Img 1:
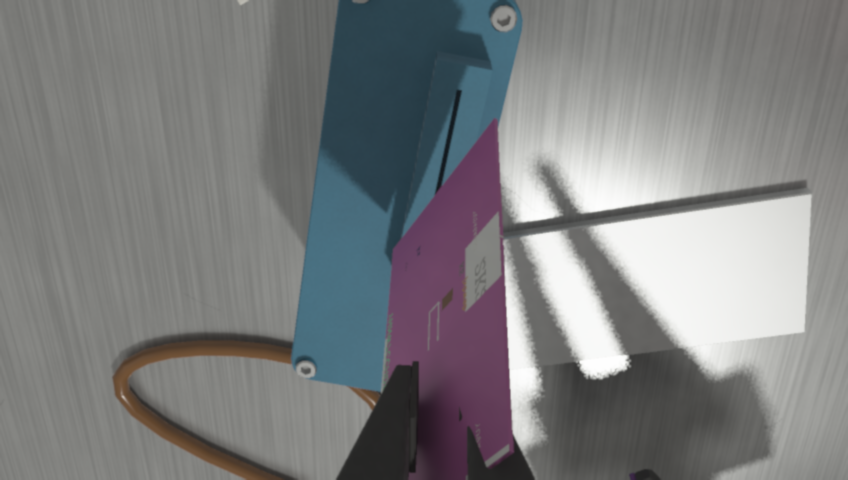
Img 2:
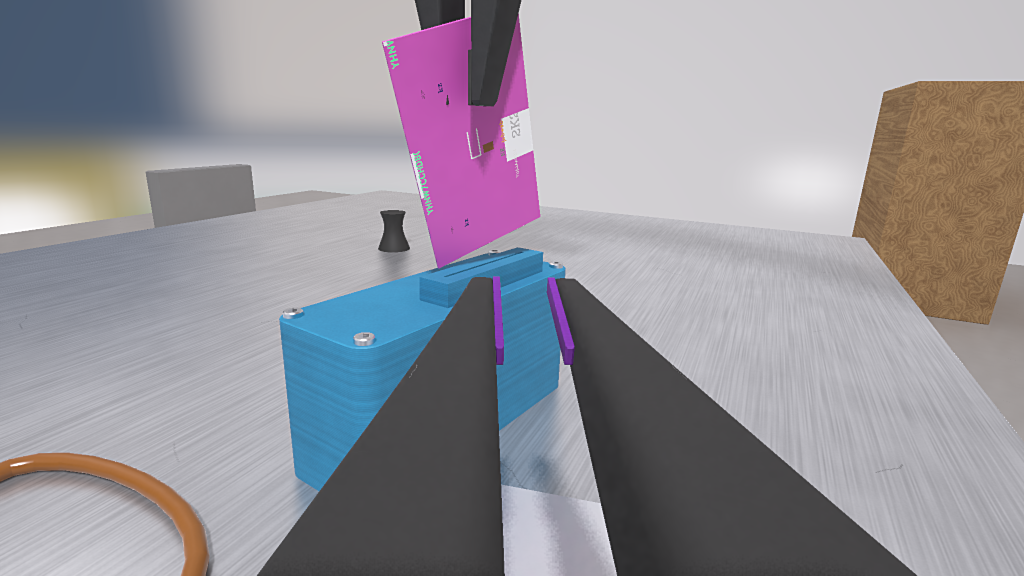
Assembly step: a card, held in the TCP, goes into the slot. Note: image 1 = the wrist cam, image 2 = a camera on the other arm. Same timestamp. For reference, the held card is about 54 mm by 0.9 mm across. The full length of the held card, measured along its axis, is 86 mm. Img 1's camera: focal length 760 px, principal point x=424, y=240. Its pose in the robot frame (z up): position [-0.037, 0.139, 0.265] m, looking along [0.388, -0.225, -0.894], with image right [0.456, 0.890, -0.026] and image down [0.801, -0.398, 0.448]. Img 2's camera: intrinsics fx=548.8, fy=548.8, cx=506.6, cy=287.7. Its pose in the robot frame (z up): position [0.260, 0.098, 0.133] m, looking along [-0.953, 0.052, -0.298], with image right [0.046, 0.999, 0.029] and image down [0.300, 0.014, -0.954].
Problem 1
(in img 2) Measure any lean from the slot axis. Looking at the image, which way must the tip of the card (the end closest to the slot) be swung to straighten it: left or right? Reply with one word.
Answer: left
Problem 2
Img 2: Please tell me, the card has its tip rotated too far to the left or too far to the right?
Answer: Too far to the right.
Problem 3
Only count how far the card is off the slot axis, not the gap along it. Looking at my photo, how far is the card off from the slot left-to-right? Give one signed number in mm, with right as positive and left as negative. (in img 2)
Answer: +1.6 mm
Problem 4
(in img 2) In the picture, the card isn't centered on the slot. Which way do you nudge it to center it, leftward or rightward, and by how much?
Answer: Leftward, 1.6 mm
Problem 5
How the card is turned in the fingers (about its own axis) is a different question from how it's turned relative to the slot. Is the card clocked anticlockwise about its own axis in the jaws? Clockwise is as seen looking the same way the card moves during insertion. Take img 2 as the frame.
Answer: no
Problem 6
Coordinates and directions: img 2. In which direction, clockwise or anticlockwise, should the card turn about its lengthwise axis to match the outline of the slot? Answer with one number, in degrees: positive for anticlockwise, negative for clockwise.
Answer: +18
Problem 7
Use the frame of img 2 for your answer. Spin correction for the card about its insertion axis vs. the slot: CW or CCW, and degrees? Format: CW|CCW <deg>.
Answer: CCW 18
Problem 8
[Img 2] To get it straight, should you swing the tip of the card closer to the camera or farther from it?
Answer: closer
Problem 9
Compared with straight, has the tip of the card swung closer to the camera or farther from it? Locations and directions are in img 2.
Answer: farther
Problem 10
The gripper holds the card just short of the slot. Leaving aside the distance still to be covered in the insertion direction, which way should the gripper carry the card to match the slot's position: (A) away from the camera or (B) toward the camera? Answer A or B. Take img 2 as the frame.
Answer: B
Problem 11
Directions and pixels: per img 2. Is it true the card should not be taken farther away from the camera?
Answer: Yes
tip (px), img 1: x=440, y=189
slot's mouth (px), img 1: x=439, y=185
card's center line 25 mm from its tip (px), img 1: x=438, y=261
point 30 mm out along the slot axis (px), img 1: x=438, y=234
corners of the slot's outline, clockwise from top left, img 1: x=456, y=92, x=461, y=93, x=423, y=269, x=418, y=268
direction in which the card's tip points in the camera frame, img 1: [0.04, -0.73, 0.68]
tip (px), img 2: x=491, y=241
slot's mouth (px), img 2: x=487, y=263
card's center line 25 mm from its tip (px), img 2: x=482, y=187
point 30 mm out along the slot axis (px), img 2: x=488, y=192
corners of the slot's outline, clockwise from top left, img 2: x=444, y=276, x=520, y=252, x=522, y=252, x=447, y=276
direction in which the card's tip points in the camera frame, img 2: [0.13, 0.80, 0.58]
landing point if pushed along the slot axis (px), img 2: x=491, y=262
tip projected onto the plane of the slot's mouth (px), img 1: x=440, y=176
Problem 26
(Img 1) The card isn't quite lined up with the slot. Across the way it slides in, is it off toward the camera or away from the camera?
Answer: toward
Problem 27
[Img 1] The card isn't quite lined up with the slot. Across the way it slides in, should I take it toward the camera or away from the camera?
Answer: away
